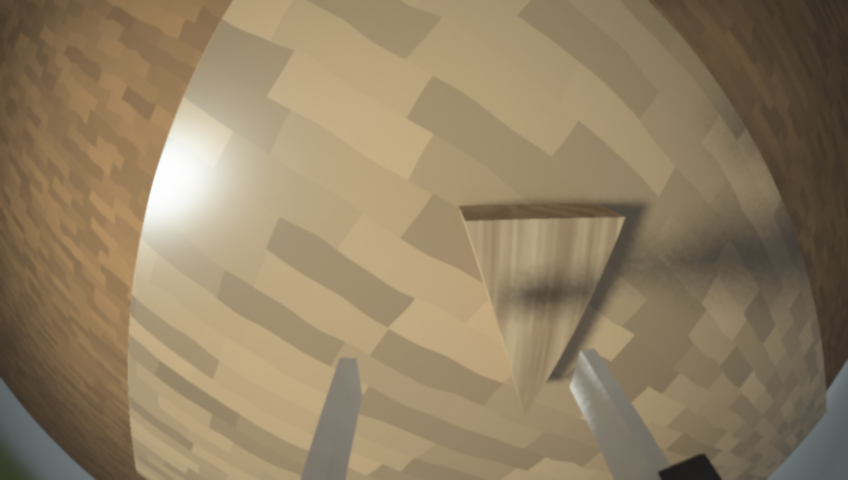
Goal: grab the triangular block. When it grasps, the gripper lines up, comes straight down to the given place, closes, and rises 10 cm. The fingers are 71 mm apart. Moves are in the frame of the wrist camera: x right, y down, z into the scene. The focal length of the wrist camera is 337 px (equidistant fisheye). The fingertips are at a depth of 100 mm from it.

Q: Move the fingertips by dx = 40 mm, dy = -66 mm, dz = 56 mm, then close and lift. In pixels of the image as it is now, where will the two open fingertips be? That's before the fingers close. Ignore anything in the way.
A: (465, 192) and (599, 195)

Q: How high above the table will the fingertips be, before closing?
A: 5 mm

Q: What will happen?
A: A finger hits the triangular block on the way in.

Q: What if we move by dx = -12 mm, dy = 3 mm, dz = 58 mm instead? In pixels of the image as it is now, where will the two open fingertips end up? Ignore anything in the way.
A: (356, 333) and (501, 332)

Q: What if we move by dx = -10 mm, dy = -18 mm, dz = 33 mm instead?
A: (350, 302) and (523, 300)

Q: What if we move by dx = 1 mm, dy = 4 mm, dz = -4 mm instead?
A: (360, 391) and (579, 381)

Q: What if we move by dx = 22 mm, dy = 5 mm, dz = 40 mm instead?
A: (428, 352) and (580, 343)

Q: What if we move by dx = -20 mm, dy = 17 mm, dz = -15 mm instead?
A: (291, 436) and (525, 439)

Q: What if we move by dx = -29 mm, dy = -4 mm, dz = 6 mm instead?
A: (283, 353) and (488, 358)

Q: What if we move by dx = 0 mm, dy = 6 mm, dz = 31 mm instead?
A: (374, 359) and (543, 355)

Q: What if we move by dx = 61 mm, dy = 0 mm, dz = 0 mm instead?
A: (547, 371) and (698, 345)
